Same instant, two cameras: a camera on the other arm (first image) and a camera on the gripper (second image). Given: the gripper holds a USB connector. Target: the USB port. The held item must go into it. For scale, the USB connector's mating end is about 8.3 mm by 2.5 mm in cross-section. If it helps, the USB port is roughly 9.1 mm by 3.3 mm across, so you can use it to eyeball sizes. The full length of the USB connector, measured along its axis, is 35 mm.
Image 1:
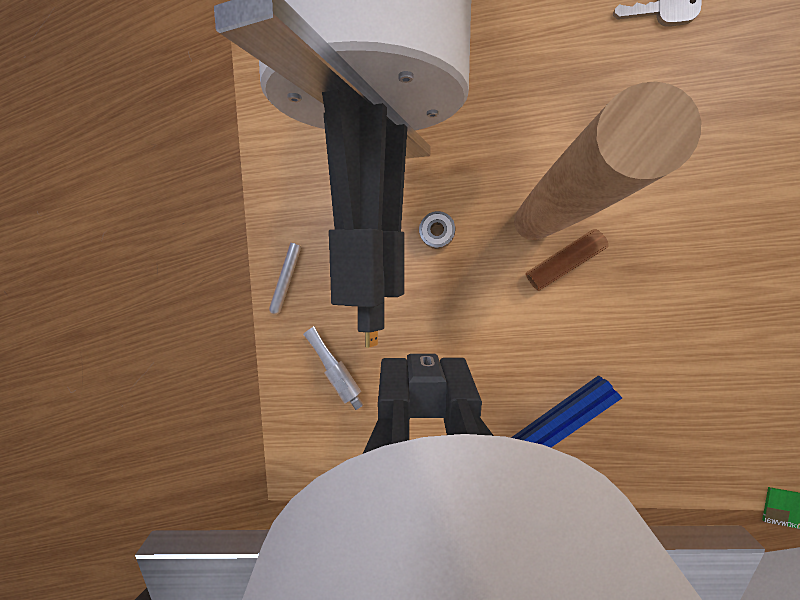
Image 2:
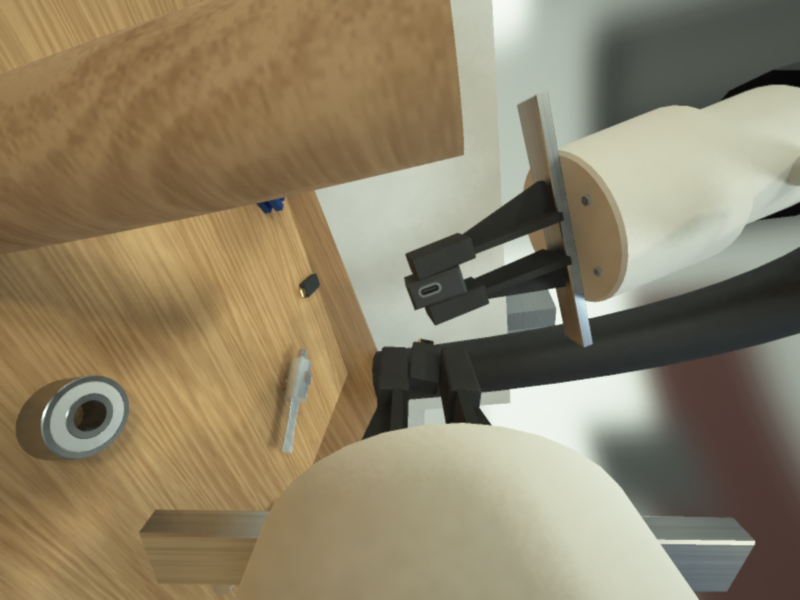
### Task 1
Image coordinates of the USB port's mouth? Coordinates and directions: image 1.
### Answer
(427,360)
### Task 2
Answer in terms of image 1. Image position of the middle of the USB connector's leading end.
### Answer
(371,346)
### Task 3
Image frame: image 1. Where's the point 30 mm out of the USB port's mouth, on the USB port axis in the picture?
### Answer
(428,289)
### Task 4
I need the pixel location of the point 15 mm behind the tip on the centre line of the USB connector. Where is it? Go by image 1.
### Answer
(371,312)
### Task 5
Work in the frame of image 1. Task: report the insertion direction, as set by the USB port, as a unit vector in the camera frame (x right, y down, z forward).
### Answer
[0.00, 0.98, 0.20]
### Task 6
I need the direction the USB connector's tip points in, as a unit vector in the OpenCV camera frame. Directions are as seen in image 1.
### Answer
[0.00, 1.00, 0.05]
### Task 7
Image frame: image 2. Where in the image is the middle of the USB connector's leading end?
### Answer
(426,341)
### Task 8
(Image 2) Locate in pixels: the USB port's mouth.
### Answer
(429,289)
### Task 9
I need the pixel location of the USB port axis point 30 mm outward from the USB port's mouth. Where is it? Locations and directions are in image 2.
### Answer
(438,314)
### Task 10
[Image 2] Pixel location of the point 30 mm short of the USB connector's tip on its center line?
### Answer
(423,378)
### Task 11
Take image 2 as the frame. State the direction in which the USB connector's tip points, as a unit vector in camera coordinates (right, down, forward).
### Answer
[0.11, -0.39, 0.91]
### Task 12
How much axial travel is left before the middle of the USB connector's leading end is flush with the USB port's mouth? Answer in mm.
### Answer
2.9 mm
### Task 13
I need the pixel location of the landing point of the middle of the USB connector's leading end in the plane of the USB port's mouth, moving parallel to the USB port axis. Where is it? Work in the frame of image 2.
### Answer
(425,338)
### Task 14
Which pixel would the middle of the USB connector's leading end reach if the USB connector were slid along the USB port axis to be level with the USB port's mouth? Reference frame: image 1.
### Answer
(371,352)
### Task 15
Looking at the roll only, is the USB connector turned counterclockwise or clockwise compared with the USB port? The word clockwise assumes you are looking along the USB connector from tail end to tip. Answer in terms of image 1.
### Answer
clockwise
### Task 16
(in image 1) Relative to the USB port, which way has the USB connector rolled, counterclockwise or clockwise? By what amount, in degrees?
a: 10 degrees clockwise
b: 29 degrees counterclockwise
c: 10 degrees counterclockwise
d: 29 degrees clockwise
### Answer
d
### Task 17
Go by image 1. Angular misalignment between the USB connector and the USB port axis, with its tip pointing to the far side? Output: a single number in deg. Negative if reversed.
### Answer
-9
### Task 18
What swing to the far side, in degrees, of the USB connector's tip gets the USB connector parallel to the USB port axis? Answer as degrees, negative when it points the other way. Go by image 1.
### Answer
9
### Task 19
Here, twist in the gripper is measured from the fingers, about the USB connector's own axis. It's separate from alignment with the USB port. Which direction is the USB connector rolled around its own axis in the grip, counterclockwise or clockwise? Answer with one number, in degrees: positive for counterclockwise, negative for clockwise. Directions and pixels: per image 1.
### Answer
-8
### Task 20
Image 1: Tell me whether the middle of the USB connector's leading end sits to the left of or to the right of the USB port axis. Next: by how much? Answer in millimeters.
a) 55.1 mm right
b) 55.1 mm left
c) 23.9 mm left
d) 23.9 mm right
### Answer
c
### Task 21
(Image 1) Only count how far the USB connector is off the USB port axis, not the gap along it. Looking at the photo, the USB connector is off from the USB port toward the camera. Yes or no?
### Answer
No
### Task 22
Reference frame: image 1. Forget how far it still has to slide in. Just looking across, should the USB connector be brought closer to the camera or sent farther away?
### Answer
closer
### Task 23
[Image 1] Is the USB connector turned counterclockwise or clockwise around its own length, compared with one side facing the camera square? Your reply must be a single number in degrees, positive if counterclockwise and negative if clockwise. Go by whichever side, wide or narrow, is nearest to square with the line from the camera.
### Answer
-33
